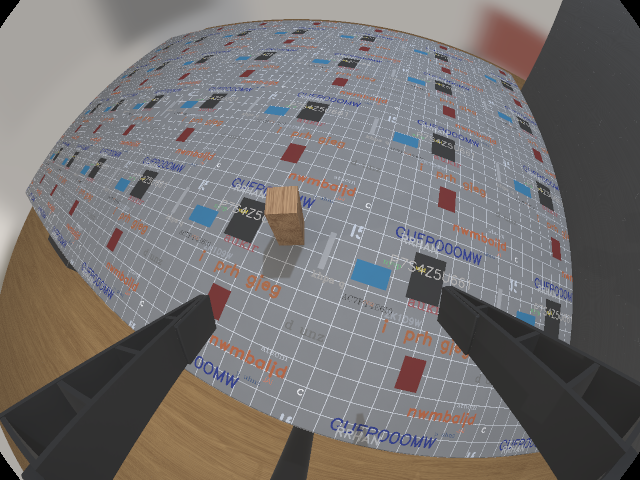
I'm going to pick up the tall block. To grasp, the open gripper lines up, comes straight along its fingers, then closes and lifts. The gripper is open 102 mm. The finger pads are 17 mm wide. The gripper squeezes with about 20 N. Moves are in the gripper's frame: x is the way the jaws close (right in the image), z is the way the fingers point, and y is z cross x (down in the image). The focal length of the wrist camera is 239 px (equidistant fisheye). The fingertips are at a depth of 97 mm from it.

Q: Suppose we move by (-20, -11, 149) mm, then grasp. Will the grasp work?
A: Yes

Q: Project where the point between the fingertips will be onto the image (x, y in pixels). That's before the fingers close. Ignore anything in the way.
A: (303, 231)

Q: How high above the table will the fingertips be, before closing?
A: 27 mm

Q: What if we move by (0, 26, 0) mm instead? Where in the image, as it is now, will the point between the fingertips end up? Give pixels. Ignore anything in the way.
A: (328, 360)

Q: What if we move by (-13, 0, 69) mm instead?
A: (305, 265)

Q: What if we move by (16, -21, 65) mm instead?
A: (348, 235)

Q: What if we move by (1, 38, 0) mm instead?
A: (331, 378)
